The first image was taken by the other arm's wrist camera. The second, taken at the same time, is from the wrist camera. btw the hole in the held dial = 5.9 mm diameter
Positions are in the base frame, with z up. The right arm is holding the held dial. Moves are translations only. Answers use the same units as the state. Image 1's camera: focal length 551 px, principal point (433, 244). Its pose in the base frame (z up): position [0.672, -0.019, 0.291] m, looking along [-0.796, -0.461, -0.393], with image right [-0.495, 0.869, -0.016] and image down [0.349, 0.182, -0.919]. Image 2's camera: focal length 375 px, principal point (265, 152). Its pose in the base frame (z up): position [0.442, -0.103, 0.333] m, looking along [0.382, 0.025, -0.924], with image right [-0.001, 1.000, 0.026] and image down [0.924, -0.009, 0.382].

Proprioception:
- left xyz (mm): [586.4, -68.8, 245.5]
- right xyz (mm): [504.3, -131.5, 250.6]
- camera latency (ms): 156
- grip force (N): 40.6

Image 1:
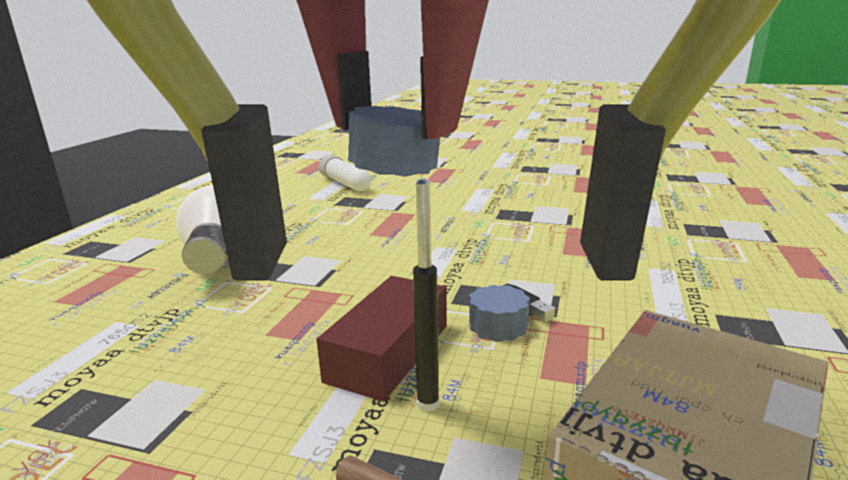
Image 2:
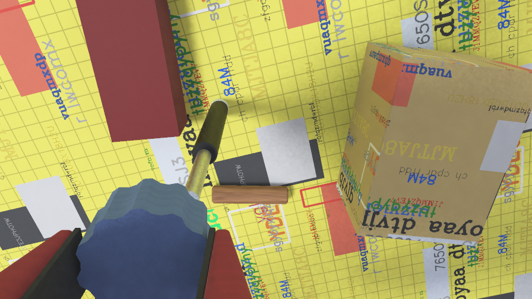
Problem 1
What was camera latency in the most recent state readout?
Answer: 156 ms

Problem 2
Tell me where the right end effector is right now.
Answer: [504.3, -131.5, 250.6]

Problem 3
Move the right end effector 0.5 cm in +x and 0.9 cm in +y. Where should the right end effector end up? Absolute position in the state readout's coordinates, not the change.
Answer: [509.3, -122.5, 250.6]

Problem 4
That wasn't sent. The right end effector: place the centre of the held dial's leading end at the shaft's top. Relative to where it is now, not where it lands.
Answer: [-5.7, 9.4, -6.7]
